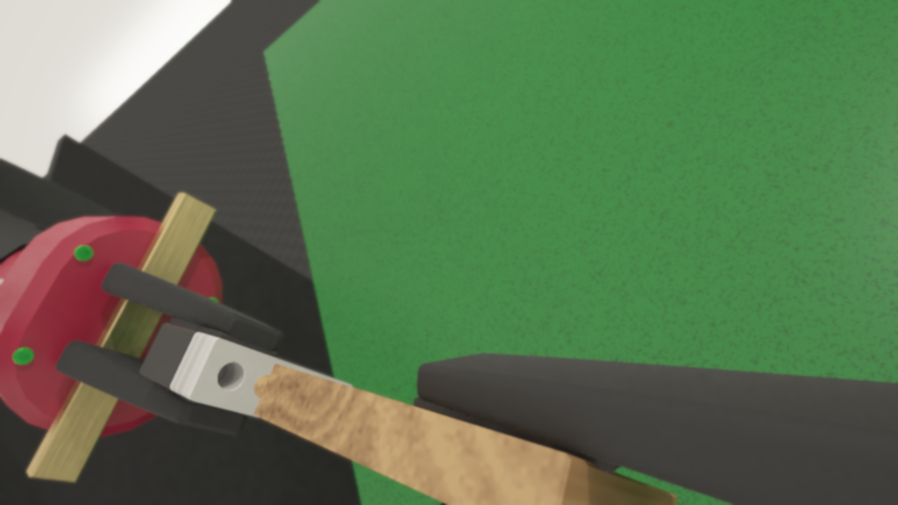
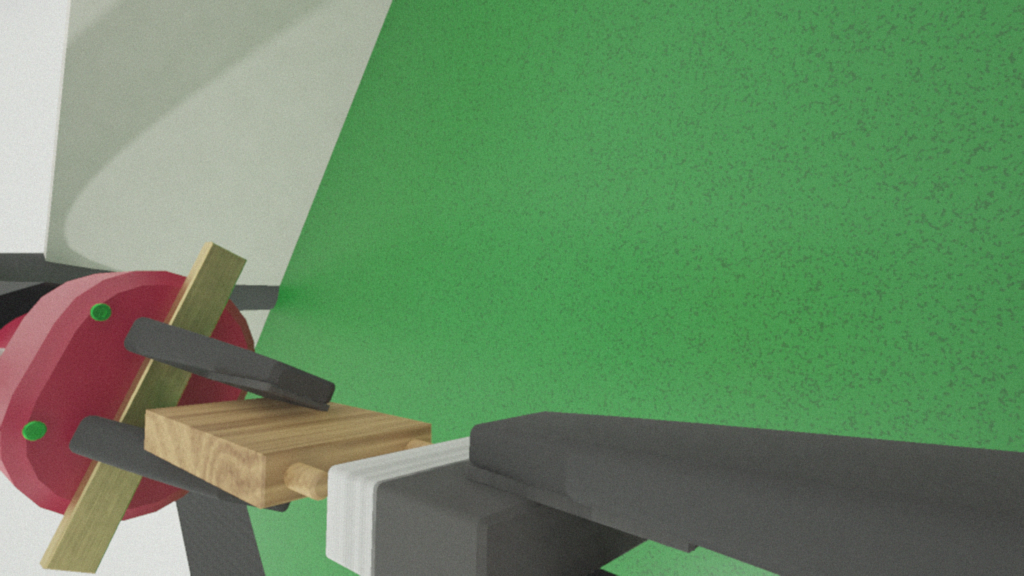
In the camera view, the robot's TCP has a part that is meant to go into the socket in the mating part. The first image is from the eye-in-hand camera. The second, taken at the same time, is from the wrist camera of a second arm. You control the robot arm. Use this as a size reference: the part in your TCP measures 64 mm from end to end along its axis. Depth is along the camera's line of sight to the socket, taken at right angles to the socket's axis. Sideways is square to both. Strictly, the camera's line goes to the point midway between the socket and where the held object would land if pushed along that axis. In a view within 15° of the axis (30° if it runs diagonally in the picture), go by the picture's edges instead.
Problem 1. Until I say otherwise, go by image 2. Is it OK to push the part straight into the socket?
Yes. It's lined up and straight, so slide it straight in.

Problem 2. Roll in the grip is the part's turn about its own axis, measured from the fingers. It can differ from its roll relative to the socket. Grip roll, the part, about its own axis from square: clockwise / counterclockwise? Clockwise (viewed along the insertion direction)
clockwise
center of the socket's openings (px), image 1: [281, 391]
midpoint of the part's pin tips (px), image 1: [314, 401]
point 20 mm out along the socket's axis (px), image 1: [338, 412]
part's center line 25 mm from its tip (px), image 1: [400, 433]
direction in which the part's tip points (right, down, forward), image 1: [-0.74, -0.02, 0.67]
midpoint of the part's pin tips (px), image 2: [388, 471]
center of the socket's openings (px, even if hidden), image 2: [432, 483]
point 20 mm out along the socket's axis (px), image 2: [357, 459]
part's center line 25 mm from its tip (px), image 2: [310, 446]
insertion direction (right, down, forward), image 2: [0.75, -0.01, -0.66]
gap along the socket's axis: 11.5 mm
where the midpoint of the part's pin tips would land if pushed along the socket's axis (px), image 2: [433, 486]
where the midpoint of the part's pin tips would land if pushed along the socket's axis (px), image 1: [283, 390]
